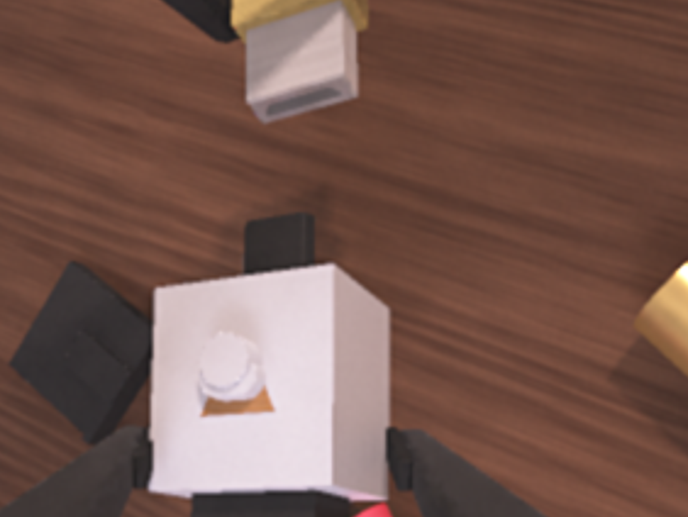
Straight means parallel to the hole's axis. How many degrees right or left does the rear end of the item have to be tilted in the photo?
2° right.

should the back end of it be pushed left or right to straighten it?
right

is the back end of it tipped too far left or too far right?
left

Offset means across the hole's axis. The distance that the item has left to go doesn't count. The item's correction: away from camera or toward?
Toward the camera.

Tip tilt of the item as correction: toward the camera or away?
As correction, the tip should be tilted 9° away from the camera.

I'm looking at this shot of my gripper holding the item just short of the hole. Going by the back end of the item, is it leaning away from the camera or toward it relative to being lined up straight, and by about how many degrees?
Away from the camera, 9°

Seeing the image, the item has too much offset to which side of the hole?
The left

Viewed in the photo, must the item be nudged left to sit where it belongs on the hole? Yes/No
No

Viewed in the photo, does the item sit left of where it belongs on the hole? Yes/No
Yes
